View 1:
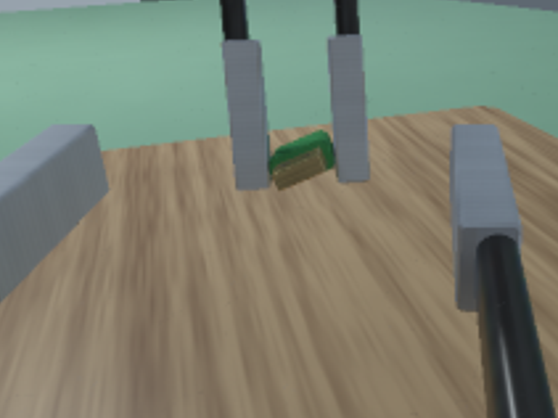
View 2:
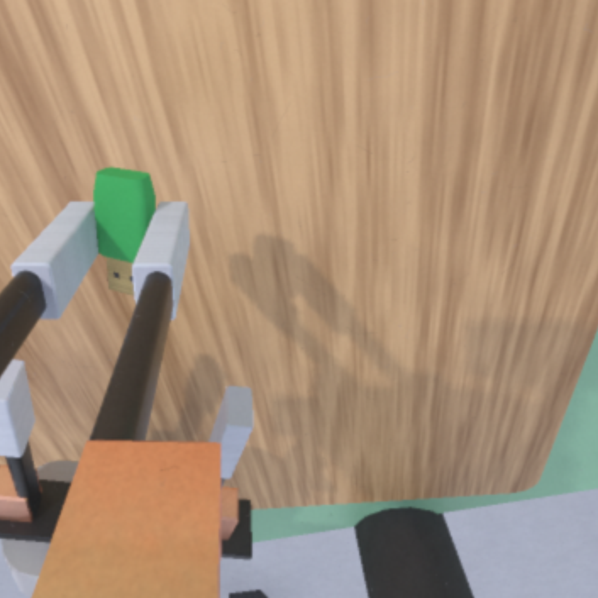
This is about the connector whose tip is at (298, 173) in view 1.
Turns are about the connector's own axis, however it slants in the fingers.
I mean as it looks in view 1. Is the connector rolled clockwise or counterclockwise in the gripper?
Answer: counterclockwise

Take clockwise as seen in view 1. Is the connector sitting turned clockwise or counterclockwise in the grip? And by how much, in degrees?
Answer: 20° counterclockwise

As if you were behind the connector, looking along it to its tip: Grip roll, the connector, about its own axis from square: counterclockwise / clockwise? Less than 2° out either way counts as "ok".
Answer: clockwise
